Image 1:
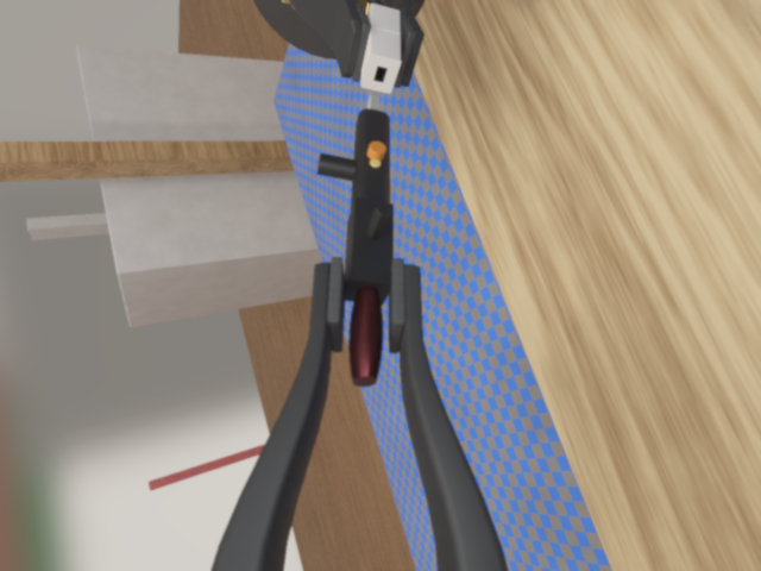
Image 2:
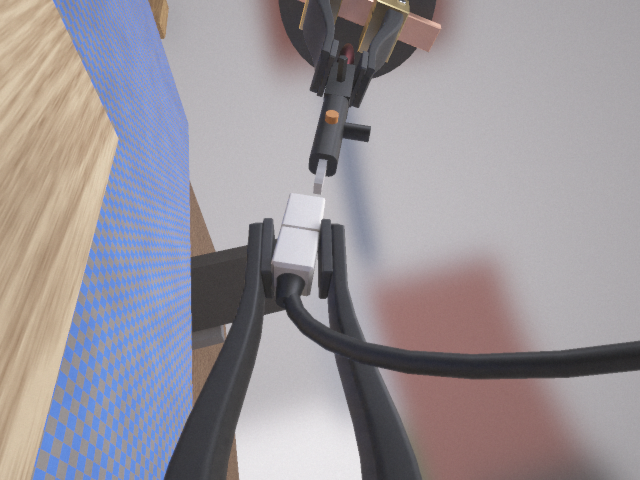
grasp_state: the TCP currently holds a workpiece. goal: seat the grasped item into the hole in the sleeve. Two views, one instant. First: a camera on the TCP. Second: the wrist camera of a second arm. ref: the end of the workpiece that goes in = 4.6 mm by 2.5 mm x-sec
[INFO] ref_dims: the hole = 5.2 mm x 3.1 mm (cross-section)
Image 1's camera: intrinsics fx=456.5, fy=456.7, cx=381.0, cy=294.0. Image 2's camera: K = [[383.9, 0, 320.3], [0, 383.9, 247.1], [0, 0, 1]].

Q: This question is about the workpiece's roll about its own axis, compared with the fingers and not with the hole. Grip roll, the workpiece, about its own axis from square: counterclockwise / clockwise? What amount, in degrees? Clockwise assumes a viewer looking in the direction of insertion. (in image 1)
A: 12° clockwise

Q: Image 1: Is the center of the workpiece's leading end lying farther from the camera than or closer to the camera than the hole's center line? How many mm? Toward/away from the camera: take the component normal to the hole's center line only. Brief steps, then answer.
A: Image 1: tip at (373, 98), hole at (380, 74)
Image 2: tip at (317, 188), hole at (306, 211)
Let g be the gap along the axis, d the offset away from image 1's camera, and s the offset to the right in image 1
s ≈ -1.9 mm
In image 1 it looks 6.4 mm out along the axis: 0.61 g + 0.79 d + 0.01 s = 6.4
In image 2 it looks 7.2 mm out along the axis: 0.7 g - 0.71 d + 0.09 s = 7.2
Solving: g = 10.5 mm, d = 0.0 mm
Answer: 0.0 mm

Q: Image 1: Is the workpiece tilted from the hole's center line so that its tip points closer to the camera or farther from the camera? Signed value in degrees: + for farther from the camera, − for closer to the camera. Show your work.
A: Tip at (373, 98)
50 mm back along its center line: (369, 235)
If it were straight, that would be at (369, 244)
The difference has a component of 8.4 px closer to the camera
At about 2.31 px/mm, that's 8.4 / 2.31 = 3.6 mm
Its back end leans asin(3.6 / 50) = 4° that way, so its tip points farther from the camera
Answer: 4
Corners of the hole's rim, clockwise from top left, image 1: (377, 65), (387, 68), (383, 82), (373, 80)
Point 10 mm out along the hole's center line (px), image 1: (380, 97)
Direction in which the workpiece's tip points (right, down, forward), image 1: [0.01, -0.86, 0.51]
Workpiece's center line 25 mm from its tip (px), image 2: (328, 137)
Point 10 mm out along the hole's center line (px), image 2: (311, 188)
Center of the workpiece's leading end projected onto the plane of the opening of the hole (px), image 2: (312, 213)
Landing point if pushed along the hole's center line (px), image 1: (374, 74)
